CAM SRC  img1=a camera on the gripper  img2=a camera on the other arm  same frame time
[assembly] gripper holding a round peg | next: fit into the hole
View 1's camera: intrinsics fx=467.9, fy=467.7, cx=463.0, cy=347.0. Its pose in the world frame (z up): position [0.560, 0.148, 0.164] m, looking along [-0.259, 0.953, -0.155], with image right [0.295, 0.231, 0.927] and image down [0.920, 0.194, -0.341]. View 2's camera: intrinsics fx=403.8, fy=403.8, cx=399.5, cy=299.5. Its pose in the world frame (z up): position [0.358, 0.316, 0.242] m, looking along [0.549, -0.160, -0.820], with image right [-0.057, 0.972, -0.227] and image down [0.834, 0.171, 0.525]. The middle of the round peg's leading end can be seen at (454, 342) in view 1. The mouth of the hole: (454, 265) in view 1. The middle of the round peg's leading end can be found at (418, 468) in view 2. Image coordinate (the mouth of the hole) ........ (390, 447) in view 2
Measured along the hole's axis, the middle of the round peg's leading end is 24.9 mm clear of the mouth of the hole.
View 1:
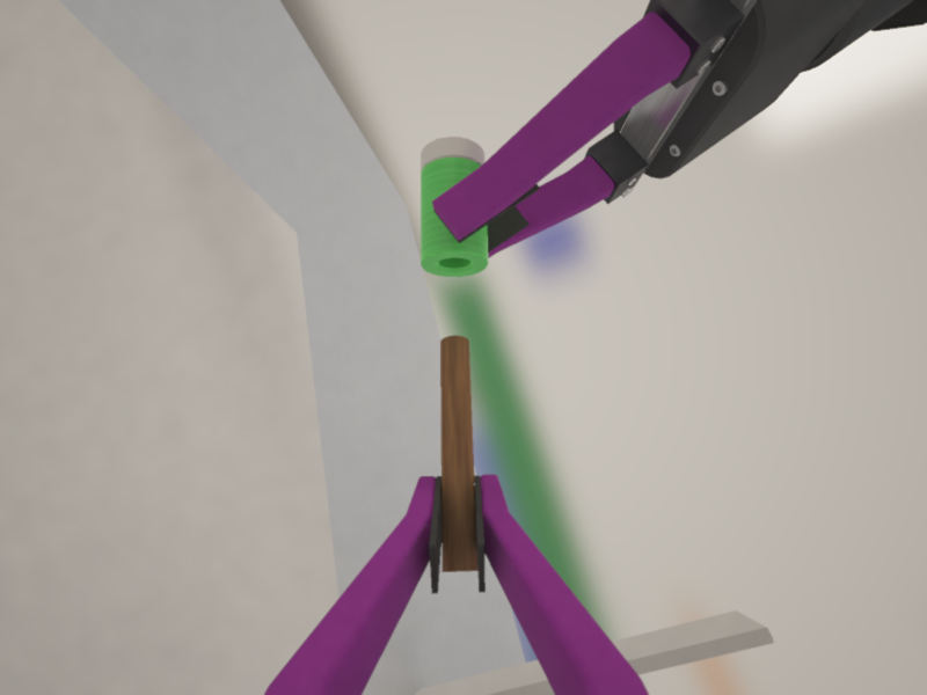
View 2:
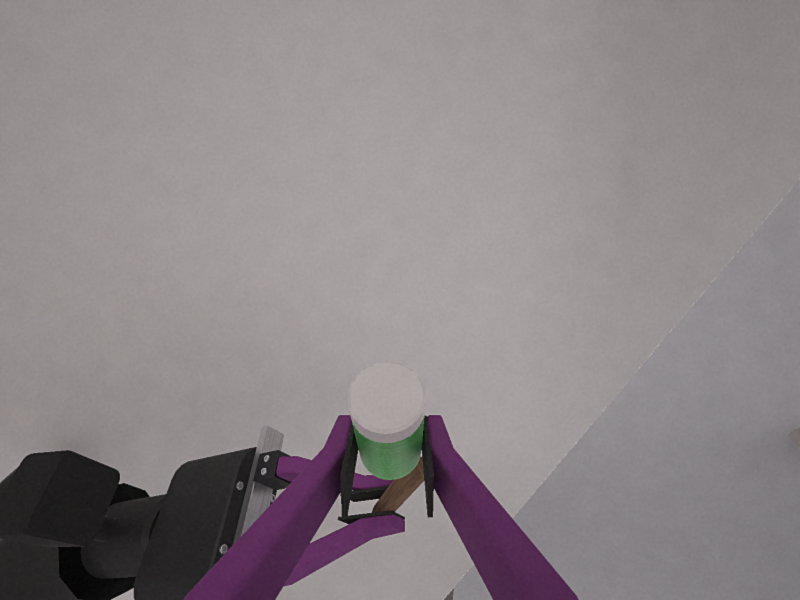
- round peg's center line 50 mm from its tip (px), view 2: (391, 500)
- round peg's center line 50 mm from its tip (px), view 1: (458, 483)
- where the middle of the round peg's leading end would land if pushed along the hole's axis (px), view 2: (420, 446)
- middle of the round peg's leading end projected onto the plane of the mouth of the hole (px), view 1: (453, 277)
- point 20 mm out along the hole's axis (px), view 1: (455, 320)
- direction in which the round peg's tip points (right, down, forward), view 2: [0.25, -0.64, -0.73]

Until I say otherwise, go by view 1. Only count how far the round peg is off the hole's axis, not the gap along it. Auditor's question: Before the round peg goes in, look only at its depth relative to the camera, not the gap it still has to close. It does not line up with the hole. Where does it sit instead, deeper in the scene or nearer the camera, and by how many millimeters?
Deeper in the scene, 11.3 mm

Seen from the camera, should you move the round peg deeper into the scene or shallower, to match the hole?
Shallower

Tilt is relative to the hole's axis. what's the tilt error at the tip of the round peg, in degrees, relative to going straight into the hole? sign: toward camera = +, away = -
-15°
